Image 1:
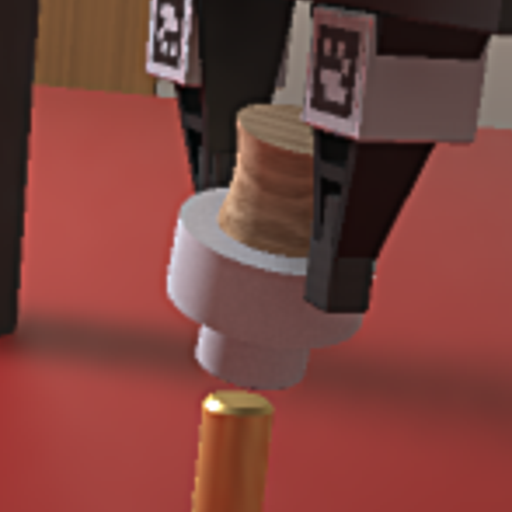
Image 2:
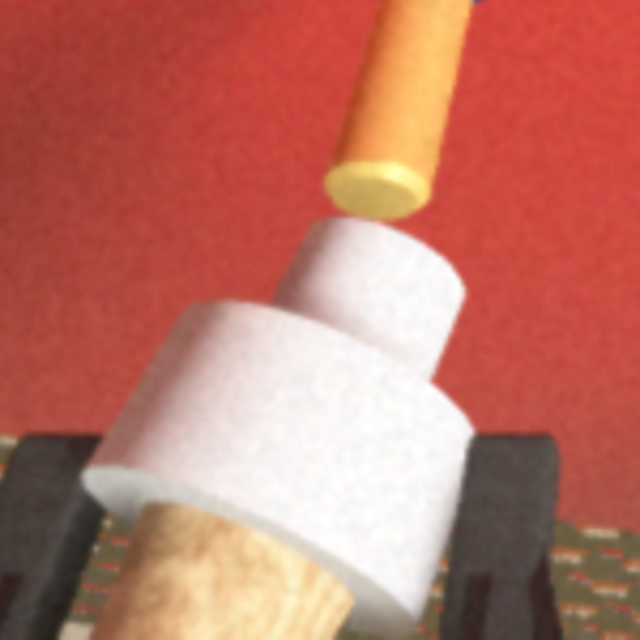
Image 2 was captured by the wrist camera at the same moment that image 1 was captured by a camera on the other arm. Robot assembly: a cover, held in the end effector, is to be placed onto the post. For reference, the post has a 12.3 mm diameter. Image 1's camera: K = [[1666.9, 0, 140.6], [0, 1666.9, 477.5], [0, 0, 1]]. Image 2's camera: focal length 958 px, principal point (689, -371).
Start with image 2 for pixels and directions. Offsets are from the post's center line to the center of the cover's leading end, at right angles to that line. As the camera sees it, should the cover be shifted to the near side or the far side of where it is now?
the near side
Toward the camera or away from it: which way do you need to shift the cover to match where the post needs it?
Toward
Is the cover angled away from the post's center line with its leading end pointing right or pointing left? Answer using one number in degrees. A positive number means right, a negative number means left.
+13.7
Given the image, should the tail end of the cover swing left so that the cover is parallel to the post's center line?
No
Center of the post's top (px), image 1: (239, 399)
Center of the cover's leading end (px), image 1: (250, 363)
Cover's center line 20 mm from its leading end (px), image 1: (273, 258)
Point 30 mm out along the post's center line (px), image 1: (258, 225)
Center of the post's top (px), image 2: (374, 198)
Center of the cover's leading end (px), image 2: (386, 262)
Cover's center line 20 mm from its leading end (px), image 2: (281, 483)
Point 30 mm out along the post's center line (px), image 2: (282, 545)
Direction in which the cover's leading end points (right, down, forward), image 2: [0.24, -0.52, 0.82]
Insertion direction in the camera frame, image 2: [0.00, -0.55, 0.84]
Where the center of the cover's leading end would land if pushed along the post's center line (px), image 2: (399, 210)
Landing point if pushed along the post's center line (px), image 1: (246, 394)
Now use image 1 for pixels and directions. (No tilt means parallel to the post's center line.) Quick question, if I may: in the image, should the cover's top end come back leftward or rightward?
It should come back 5.6° leftward.
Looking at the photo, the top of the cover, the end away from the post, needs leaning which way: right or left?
left
